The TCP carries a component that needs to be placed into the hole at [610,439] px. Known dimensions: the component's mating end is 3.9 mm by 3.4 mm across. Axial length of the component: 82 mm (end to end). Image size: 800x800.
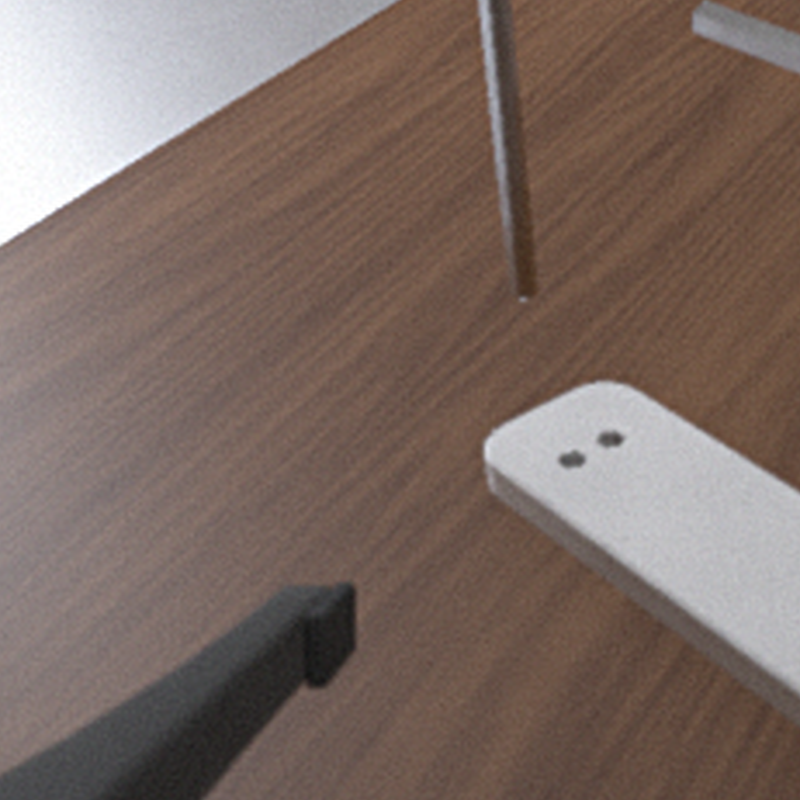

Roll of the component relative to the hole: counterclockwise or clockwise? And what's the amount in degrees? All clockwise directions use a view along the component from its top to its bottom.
Hard to tell from this view: probably between 22° clockwise and 31° counterclockwise. A closer look or another angle would help.
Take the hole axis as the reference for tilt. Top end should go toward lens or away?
toward
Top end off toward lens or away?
away
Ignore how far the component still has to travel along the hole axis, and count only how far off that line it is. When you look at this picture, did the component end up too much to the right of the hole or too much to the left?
left
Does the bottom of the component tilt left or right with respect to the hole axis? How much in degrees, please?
0°
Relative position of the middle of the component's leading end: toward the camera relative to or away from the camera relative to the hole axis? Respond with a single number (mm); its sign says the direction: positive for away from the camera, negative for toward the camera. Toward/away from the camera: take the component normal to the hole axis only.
-4
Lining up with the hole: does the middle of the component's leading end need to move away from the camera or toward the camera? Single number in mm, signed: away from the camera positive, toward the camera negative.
4
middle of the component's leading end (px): (524, 293)
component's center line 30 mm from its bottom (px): (503, 81)
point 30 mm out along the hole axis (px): (598, 265)
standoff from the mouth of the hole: 29 mm
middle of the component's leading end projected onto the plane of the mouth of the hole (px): (542, 459)
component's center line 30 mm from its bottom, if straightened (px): (502, 85)
